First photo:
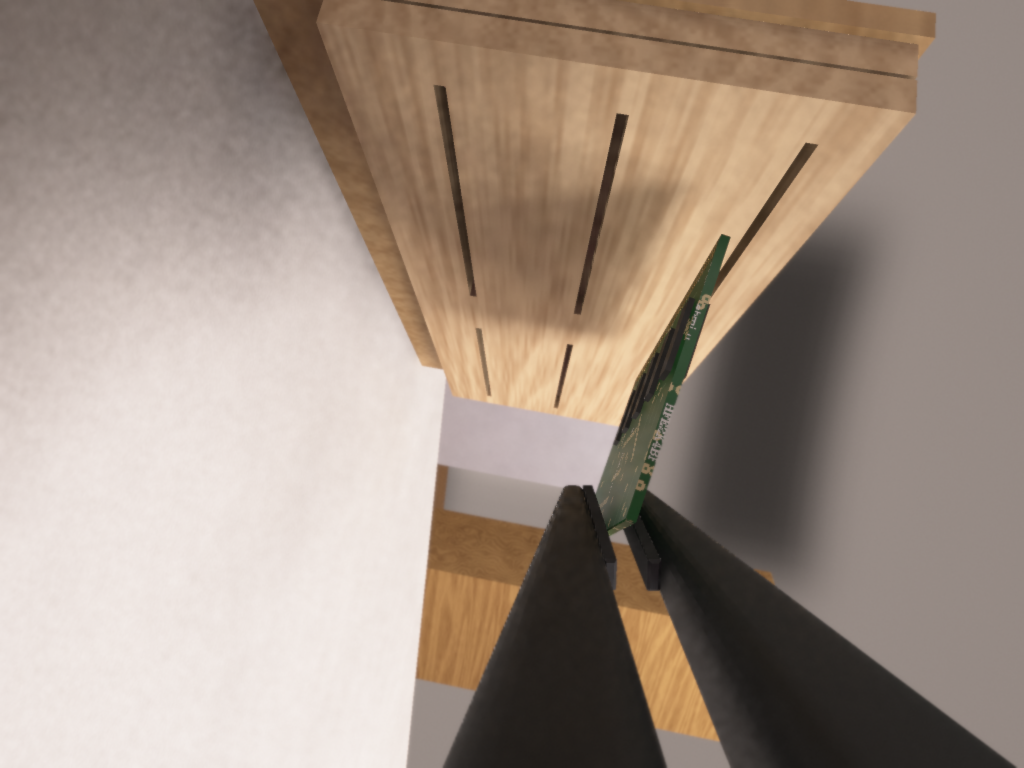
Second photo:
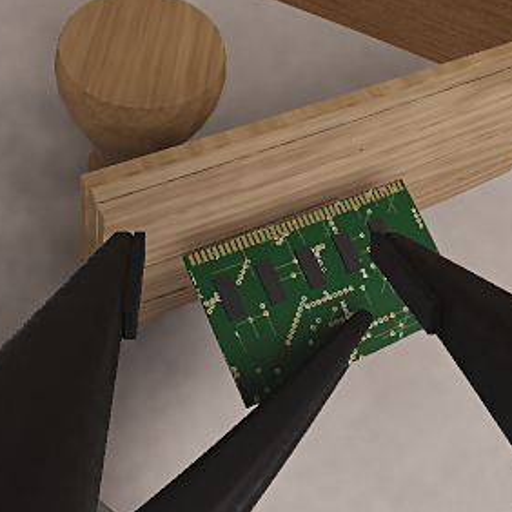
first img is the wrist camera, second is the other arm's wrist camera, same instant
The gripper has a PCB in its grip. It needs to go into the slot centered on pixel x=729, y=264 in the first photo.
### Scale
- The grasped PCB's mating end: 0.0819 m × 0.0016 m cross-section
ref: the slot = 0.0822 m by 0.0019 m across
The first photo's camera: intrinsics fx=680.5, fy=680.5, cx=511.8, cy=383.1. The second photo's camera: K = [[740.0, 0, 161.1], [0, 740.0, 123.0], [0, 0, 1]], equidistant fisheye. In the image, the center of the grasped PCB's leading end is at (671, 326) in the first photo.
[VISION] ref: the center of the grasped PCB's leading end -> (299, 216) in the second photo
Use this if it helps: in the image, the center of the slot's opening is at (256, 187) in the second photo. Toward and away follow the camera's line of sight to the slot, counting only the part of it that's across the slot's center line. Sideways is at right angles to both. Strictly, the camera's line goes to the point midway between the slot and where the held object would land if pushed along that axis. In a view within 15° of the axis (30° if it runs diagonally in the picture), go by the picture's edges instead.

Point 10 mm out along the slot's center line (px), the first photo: (724, 309)
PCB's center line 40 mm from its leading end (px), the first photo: (612, 496)
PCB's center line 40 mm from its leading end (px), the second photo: (353, 329)
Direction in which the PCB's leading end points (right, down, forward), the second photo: [-0.36, -0.84, 0.41]
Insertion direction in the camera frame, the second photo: [-0.40, -0.73, 0.55]
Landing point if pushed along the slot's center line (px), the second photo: (283, 190)
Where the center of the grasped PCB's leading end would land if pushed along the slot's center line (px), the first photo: (676, 282)

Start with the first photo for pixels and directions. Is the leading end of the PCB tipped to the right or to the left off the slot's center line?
Right

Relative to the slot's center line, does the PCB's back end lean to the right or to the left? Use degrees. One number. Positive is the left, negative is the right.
10

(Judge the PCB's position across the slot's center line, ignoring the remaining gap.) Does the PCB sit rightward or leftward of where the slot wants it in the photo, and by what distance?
Leftward, 10 mm

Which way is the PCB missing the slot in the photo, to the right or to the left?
It's missing it to the left.

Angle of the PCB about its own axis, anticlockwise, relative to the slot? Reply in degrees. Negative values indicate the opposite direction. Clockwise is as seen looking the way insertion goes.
0

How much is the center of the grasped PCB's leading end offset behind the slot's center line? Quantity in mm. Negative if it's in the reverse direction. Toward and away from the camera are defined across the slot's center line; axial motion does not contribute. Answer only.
10

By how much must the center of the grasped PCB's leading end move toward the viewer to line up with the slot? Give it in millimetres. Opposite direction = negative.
10

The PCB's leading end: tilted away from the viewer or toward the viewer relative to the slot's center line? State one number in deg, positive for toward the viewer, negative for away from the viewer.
-3

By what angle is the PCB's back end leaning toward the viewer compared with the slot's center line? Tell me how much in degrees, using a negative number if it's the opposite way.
3
